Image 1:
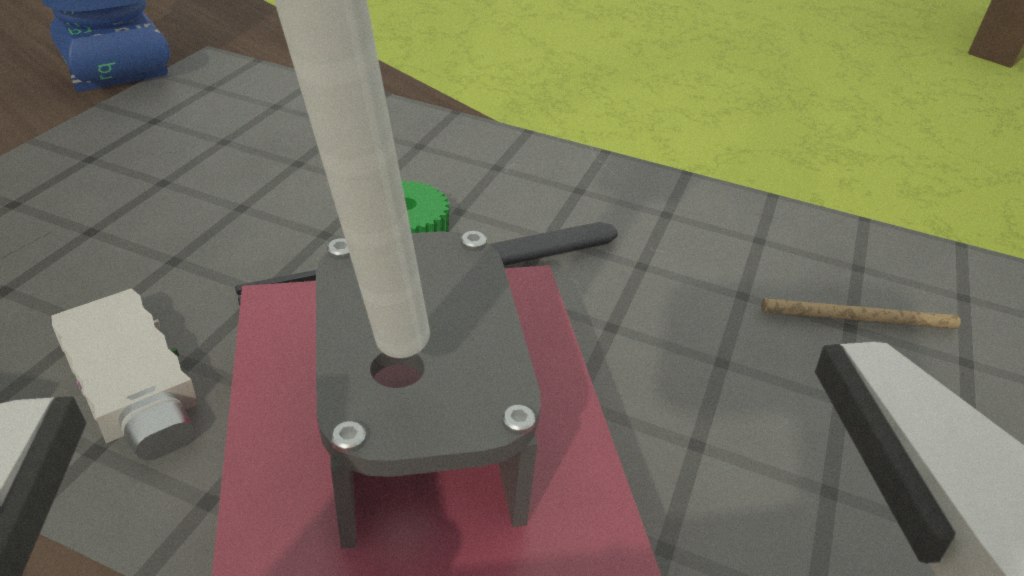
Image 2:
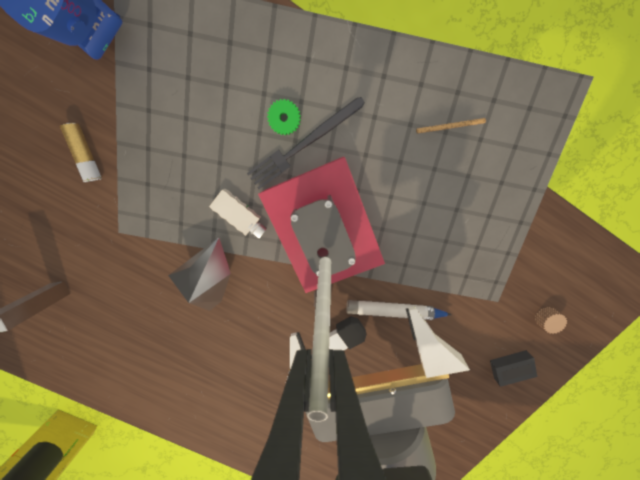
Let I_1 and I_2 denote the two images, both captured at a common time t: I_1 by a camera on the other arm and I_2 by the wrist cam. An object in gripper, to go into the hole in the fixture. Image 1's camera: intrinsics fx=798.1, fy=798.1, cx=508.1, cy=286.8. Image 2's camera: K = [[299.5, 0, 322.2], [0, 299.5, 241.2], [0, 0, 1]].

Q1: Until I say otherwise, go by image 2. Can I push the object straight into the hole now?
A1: Not yet. Swing the object's rear end 15 degrees towards the camera, pivoting on its tip. Shift the object 2 mm left and 3 mm towards the camera. Then push it straight in.

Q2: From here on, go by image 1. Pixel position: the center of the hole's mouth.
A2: [397, 368]

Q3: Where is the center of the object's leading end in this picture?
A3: [402, 334]

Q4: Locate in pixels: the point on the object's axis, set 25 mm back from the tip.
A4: [380, 245]

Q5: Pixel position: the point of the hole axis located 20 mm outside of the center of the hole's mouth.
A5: [394, 287]

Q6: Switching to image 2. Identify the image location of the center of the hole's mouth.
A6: [322, 253]

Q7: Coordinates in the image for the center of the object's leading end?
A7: [325, 261]

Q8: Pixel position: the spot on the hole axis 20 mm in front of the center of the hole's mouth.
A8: [322, 261]

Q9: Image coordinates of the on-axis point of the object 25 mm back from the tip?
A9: [324, 281]

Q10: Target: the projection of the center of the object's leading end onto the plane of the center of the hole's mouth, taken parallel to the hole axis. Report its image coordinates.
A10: [325, 256]

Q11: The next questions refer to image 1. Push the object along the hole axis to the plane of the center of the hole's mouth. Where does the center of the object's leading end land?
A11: [403, 381]

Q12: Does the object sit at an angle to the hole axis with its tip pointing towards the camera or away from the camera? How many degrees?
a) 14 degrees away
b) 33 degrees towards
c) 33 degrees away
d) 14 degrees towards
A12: a

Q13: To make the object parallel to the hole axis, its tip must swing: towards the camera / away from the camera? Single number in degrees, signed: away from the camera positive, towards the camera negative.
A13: -14
